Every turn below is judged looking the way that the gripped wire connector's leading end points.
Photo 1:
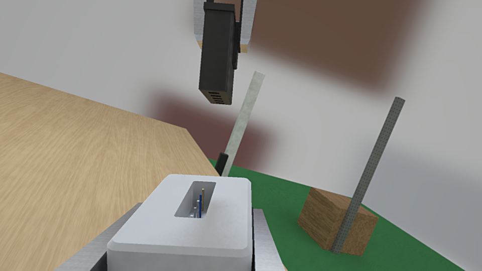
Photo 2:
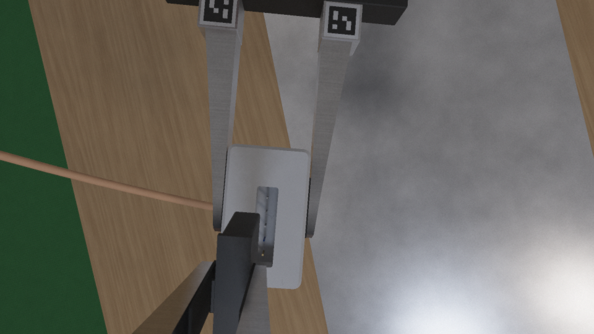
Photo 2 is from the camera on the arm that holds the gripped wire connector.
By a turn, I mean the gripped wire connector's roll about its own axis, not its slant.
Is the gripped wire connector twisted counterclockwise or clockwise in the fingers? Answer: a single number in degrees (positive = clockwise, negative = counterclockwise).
0.0
